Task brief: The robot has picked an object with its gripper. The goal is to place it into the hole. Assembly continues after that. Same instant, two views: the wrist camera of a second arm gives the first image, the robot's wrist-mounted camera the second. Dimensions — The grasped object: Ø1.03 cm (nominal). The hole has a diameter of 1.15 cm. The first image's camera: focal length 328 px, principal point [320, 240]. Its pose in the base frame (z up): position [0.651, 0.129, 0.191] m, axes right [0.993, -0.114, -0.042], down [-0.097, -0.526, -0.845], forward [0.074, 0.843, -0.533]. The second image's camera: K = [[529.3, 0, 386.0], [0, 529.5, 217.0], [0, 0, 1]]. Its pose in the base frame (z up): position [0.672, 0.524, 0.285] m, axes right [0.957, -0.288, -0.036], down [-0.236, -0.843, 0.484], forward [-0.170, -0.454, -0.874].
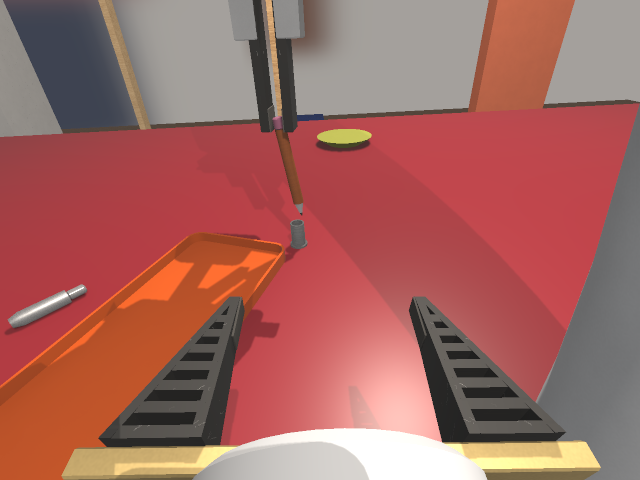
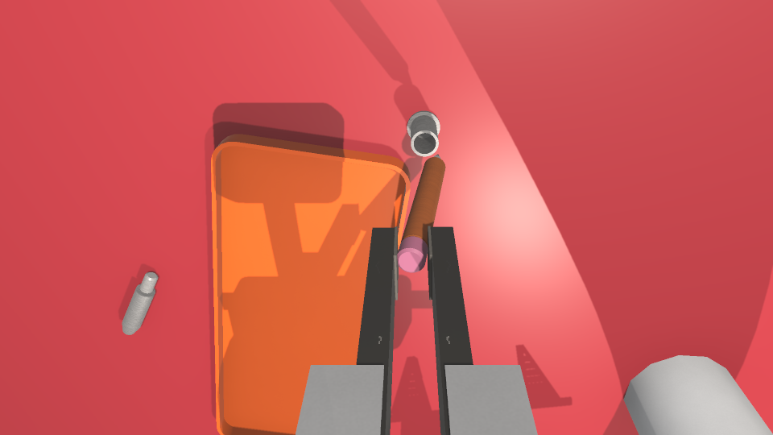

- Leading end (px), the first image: [301, 215]
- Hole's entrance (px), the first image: [297, 222]
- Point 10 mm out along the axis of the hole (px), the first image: [296, 214]
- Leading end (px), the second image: [437, 155]
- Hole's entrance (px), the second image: [424, 143]
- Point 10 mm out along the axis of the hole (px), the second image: [425, 150]
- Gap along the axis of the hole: 10 mm
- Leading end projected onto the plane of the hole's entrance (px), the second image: [436, 147]
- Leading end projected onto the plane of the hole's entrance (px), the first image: [302, 224]
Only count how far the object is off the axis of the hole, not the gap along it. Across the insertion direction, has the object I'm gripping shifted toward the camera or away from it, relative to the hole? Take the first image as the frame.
It has shifted toward the camera.
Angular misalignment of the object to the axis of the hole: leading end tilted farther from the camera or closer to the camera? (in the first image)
Closer
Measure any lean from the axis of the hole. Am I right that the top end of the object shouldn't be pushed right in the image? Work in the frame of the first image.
No
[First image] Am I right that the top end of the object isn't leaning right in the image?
Yes
